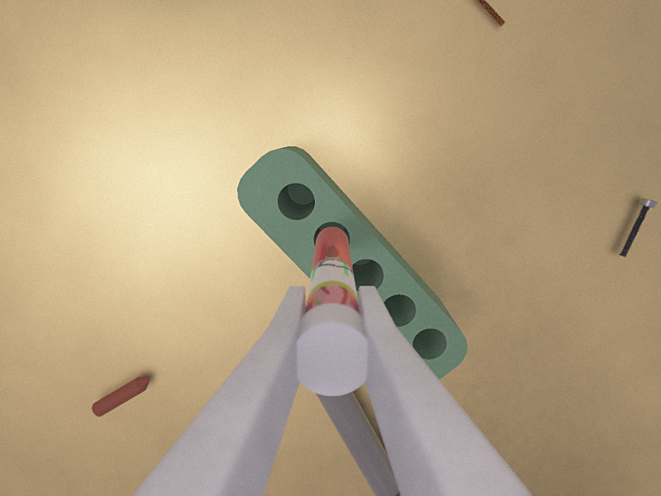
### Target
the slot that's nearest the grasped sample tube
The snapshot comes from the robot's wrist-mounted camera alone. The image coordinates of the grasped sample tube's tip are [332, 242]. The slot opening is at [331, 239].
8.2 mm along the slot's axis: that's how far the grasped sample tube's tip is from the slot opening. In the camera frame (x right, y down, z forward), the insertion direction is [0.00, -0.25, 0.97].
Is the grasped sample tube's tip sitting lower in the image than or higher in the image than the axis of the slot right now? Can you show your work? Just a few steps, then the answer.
Tip at [332, 242], slot at [331, 239]
Gap along the axis ≈ 8.2 mm
Pushed straight in, it lands at [332, 237]
Its miss has a component of 2.3 px up in the image
Scale that way ≈ 2.23 px/mm
Offset = 2.3 / 2.23 = 1.0 mm
Answer: higher

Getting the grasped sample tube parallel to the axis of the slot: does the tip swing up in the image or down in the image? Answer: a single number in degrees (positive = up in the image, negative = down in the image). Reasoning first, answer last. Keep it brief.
Tip at [332, 242]
50 mm back along its center line: [332, 282]
If it were straight, that would be at [332, 282]
The difference has a component of 0.0 px down in the image
At about 3.13 px/mm, that's 0.0 / 3.13 = 0.0 mm
Its back end leans asin(0.0 / 50) = 0° that way
Answer: 0

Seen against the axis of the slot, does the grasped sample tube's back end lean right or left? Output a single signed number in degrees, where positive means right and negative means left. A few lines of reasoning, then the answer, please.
Tip at [332, 242]
50 mm back along its center line: [332, 282]
If it were straight, that would be at [332, 282]
The difference has a component of 0.0 px right
At about 3.31 px/mm, that's 0.0 / 3.31 = 0.0 mm
Its back end leans asin(0.0 / 50) = 0° that way
Answer: 0
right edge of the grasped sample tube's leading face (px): [346, 242]
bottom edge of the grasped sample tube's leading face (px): [332, 255]
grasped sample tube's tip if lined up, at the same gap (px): [331, 244]
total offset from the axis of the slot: 1.0 mm
